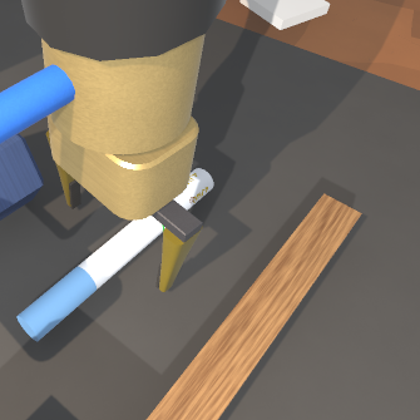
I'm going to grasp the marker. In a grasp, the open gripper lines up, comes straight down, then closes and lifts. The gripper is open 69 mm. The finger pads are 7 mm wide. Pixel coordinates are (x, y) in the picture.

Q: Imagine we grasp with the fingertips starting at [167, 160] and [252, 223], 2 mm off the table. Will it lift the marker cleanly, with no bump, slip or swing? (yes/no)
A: yes
